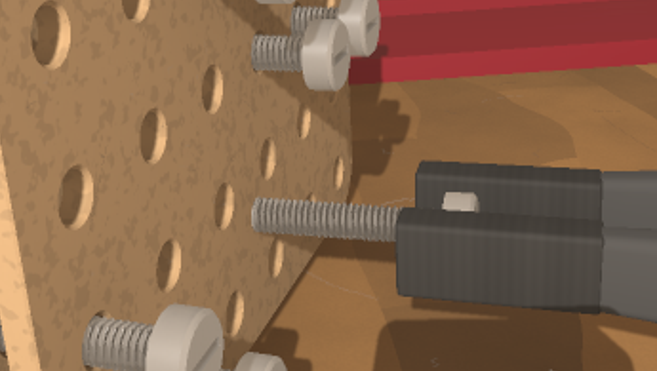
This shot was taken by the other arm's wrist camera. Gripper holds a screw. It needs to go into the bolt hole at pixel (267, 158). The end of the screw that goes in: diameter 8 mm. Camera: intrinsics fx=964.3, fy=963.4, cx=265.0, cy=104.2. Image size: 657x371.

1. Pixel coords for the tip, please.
(256, 214)
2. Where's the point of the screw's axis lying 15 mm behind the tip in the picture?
(322, 219)
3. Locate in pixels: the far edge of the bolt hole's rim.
(274, 159)
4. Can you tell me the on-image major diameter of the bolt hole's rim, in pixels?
37
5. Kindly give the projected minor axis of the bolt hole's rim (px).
13
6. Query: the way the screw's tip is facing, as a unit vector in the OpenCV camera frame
[-0.95, -0.03, 0.31]
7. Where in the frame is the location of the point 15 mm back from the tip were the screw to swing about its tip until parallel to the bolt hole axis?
(320, 220)
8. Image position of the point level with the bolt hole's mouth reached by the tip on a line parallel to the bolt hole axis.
(255, 214)
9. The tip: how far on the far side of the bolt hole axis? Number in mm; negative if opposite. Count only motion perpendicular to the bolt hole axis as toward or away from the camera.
-5.0
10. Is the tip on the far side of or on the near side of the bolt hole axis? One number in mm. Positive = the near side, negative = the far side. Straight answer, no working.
5.0
